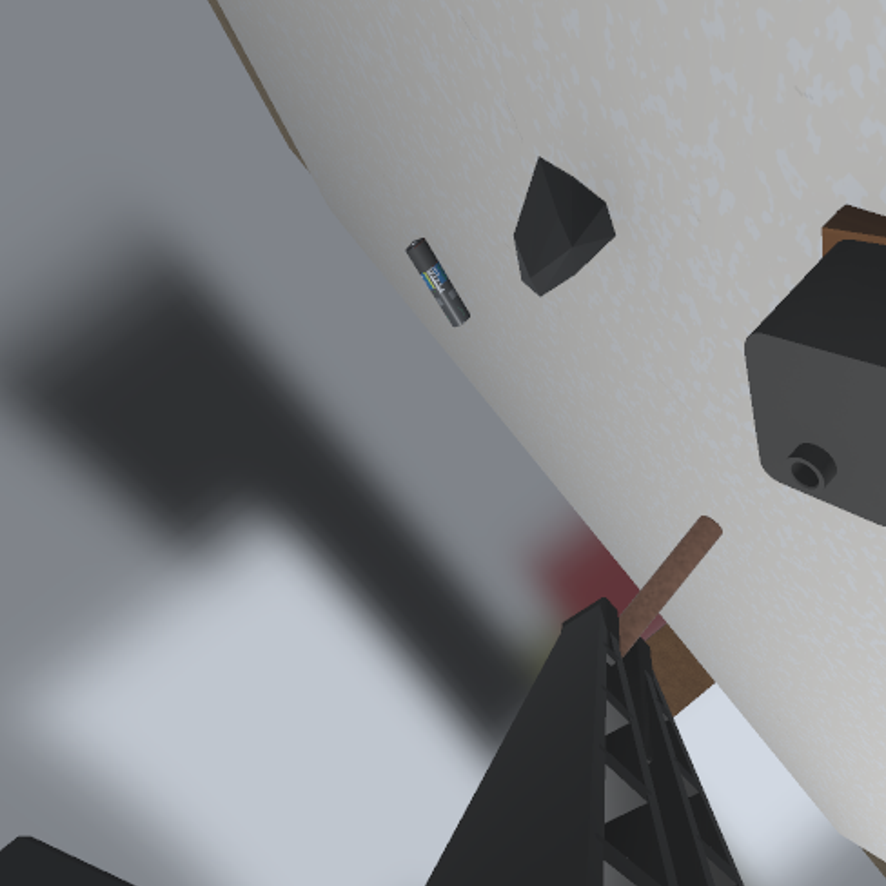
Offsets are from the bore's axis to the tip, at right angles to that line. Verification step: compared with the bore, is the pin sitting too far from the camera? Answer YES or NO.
YES

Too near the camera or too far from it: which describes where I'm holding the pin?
Too far from it.

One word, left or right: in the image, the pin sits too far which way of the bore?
left

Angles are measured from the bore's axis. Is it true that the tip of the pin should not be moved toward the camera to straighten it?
Yes

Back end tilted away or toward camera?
away

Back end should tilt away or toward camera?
toward
